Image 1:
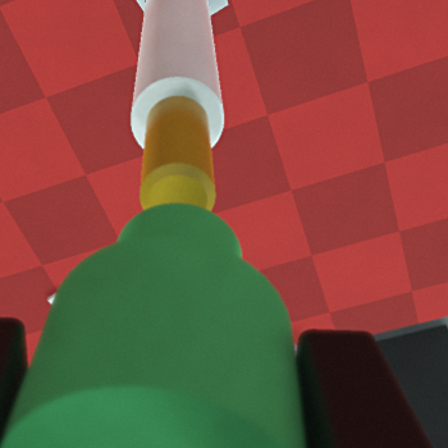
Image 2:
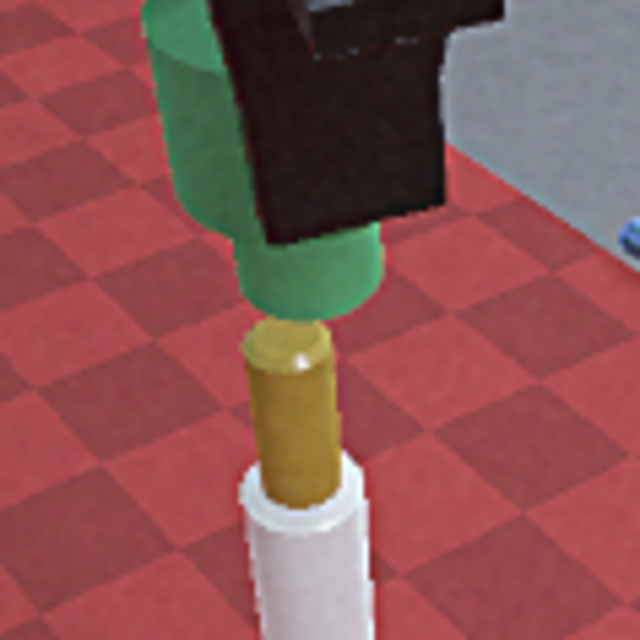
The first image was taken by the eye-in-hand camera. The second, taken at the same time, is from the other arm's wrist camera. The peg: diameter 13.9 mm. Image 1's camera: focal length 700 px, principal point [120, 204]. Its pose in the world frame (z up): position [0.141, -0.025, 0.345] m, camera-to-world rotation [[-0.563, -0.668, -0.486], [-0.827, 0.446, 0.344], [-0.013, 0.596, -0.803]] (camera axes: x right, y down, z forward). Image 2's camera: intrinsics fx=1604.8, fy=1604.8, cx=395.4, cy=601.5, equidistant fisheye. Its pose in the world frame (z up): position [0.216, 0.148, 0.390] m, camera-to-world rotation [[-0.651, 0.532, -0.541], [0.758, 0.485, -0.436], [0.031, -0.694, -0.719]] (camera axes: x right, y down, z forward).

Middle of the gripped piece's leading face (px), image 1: [178, 256]
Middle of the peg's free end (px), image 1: [177, 200]
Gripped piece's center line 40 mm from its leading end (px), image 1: [156, 438]
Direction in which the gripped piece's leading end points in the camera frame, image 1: [0.14, -0.49, 0.86]
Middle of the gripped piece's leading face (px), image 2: [310, 272]
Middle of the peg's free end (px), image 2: [286, 335]
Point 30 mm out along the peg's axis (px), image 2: [269, 175]
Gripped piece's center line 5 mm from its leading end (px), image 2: [307, 248]
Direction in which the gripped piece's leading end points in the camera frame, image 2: [0.05, 0.58, 0.82]
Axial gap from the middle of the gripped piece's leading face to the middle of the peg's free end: 10.9 mm
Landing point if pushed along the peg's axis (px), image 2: [315, 327]
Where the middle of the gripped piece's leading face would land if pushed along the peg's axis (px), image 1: [178, 222]
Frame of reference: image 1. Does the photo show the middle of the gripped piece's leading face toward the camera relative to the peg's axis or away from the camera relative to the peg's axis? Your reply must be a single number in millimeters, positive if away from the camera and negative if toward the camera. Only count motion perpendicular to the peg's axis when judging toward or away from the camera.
4.6
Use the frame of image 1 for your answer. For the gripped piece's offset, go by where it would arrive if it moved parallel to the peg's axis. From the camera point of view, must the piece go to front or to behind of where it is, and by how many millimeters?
To front, 4.6 mm
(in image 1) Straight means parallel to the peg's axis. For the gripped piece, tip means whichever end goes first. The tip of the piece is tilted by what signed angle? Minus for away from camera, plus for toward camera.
-2°
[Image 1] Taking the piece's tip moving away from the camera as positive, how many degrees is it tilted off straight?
2°
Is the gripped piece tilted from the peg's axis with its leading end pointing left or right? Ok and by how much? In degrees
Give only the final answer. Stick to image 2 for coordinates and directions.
Right, 1°
